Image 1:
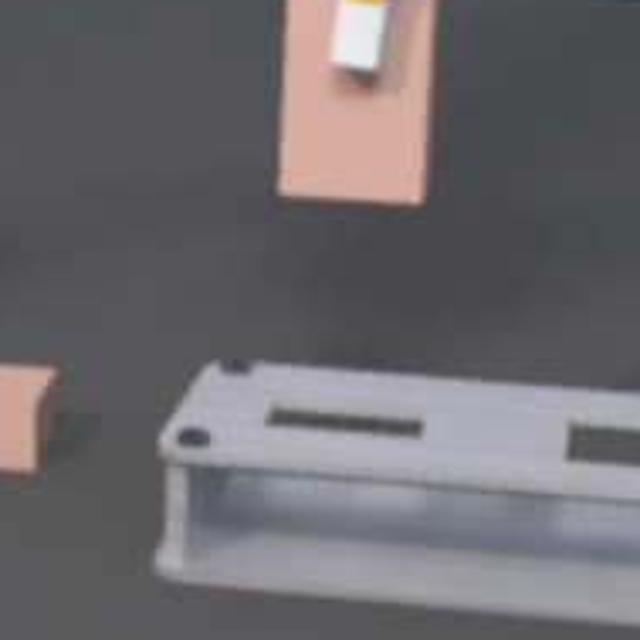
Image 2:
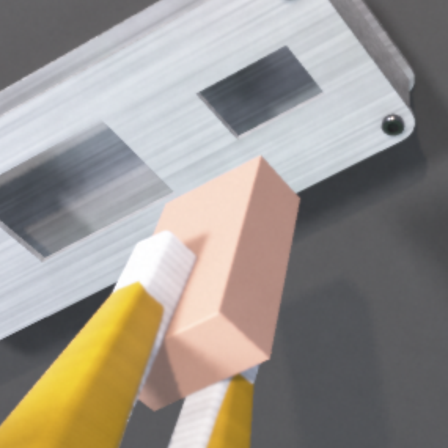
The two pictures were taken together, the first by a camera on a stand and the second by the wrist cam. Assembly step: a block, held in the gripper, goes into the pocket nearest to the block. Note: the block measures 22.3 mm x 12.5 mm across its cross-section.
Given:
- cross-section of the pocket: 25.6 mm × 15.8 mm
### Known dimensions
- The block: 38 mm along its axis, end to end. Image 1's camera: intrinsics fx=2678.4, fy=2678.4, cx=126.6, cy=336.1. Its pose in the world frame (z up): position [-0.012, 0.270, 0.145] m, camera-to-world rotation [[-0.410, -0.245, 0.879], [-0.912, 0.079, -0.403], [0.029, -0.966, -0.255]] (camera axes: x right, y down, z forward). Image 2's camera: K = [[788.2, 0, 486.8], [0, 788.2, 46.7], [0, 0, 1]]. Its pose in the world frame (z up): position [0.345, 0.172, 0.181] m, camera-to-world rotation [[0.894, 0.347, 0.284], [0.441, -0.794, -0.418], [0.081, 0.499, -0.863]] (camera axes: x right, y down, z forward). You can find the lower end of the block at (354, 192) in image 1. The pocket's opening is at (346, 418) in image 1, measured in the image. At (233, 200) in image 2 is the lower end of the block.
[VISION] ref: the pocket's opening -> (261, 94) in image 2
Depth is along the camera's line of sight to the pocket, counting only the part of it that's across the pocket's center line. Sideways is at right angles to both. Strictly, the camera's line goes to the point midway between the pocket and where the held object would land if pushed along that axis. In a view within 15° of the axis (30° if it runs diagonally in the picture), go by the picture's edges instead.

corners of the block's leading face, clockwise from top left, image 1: (290, 180), (427, 189), (420, 204), (279, 195)
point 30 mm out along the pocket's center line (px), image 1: (355, 239)
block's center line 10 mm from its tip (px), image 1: (357, 130)
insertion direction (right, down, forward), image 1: [-0.03, 0.97, 0.26]
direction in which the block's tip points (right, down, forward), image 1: [-0.03, 0.97, 0.26]
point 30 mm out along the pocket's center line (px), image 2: (236, 175)
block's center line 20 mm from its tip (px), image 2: (210, 276)
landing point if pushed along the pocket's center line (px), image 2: (264, 94)
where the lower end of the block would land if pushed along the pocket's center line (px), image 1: (342, 417)
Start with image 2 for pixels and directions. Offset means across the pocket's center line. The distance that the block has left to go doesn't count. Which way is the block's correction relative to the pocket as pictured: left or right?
Left
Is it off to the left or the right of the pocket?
right
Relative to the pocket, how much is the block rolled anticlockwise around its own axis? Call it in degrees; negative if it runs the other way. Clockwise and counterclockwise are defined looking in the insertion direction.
0
